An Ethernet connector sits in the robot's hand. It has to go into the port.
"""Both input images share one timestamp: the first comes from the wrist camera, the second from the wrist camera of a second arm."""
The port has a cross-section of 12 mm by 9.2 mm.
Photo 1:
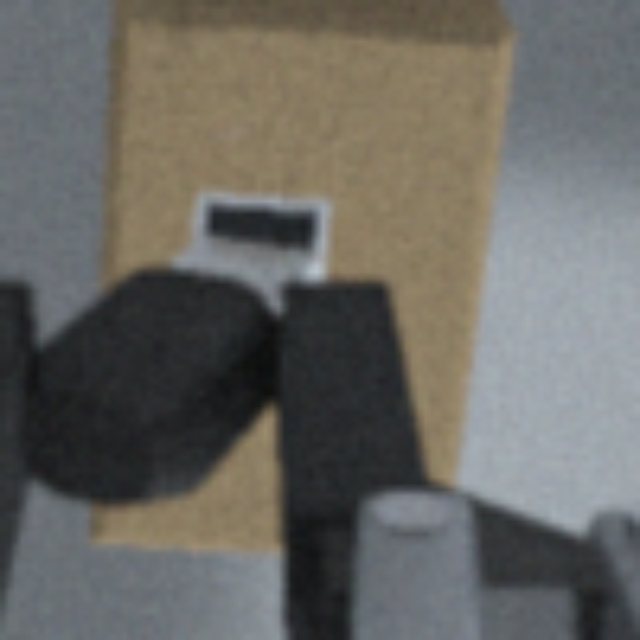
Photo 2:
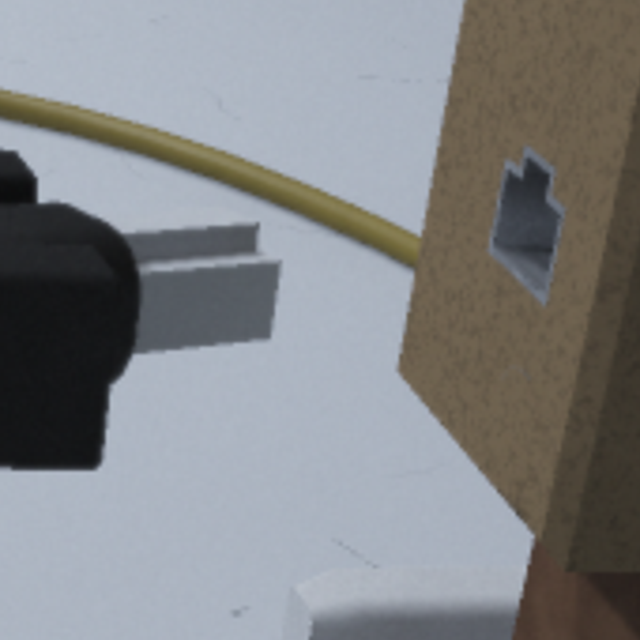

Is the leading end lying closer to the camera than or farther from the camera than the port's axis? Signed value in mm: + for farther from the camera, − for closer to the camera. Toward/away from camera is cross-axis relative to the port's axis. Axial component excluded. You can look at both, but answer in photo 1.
-5
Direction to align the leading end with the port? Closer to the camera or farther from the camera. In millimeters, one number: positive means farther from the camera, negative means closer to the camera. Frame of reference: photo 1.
5
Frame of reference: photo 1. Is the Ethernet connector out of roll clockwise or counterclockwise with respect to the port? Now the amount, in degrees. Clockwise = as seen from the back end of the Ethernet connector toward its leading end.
4 deg counterclockwise
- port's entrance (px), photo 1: [260, 237]
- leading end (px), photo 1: [262, 279]
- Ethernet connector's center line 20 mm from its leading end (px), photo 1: [173, 364]
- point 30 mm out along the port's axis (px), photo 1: [264, 353]
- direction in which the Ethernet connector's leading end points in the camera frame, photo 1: [0.37, -0.41, 0.84]
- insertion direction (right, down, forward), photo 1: [0.00, -0.43, 0.90]
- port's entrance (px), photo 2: [526, 230]
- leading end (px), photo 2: [234, 279]
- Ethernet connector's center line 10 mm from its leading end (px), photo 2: [136, 288]
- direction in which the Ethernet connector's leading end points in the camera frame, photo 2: [0.83, -0.14, 0.54]
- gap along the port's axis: 25 mm
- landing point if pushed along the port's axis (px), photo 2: [516, 288]
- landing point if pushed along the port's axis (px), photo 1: [259, 191]
